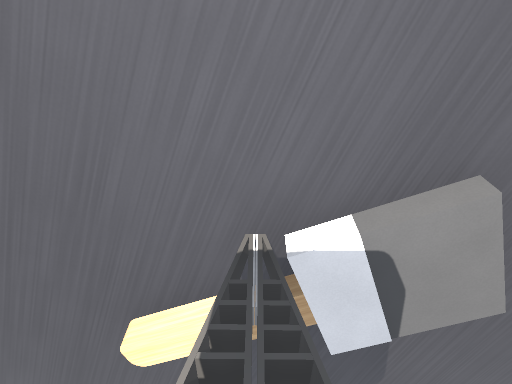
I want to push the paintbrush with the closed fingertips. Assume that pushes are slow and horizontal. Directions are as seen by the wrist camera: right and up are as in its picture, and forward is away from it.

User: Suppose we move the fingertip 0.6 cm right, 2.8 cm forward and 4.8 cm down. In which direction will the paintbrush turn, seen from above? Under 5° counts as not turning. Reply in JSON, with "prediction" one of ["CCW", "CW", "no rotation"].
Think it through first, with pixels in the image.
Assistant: The push goes from (255, 242) to (269, 338).
In the image, it goes mostly down.
The center of mass is at (332, 291).
The push's line passes left of the center of mass.
Pushing down, left of the center of mass, turns it counterclockwise.
Answer: {"prediction": "CCW"}
